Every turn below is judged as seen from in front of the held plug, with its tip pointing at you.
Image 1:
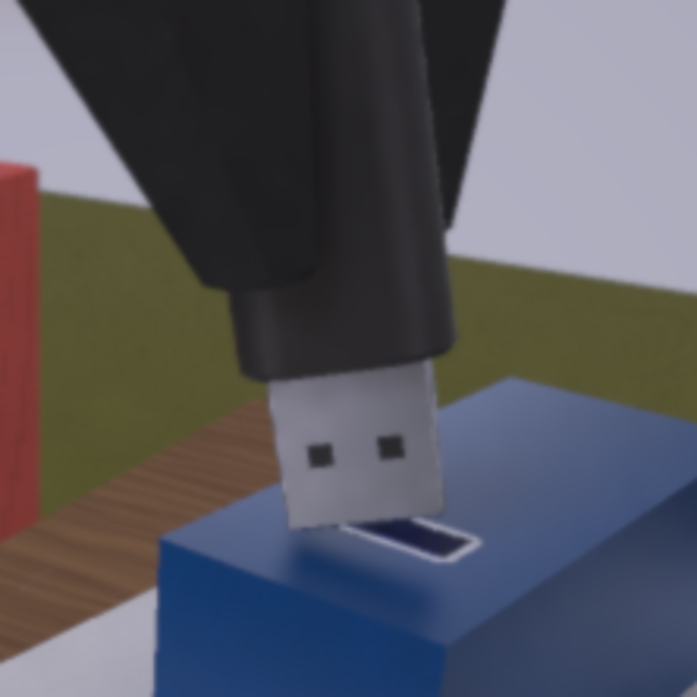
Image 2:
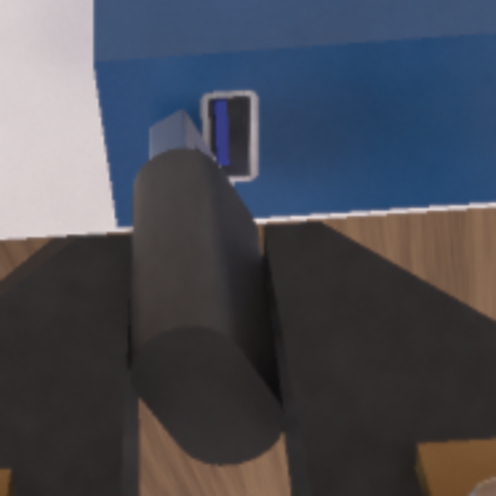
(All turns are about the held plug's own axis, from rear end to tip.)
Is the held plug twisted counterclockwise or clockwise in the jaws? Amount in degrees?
clockwise, 27°
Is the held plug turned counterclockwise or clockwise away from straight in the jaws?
clockwise
